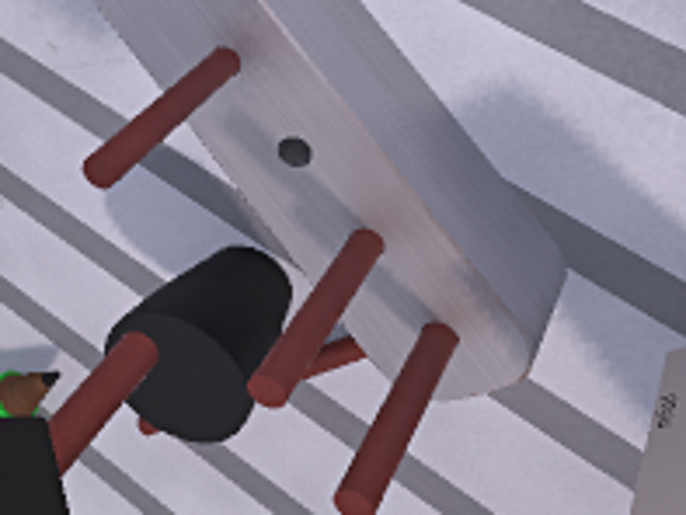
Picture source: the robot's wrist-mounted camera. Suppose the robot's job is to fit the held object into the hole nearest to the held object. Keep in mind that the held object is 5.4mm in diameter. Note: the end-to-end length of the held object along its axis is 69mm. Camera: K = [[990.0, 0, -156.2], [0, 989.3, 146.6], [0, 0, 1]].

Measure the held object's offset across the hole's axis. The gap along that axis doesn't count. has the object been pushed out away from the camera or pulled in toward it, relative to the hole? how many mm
pushed out away from the camera, 1.8 mm

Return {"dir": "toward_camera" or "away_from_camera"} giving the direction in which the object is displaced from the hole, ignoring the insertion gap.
{"dir": "away_from_camera"}

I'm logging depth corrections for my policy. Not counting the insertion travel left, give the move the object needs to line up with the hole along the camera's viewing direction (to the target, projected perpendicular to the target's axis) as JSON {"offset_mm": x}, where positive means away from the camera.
{"offset_mm": -1.8}

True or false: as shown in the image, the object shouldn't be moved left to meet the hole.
False

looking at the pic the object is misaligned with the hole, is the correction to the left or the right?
to the left

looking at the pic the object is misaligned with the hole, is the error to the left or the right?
to the right
